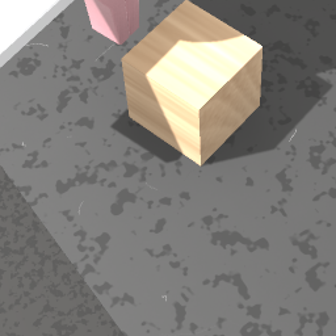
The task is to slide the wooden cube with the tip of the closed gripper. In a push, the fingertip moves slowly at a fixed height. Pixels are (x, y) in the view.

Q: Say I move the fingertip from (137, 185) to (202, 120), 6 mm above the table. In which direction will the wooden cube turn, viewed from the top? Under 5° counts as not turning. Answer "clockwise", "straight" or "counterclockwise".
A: counterclockwise
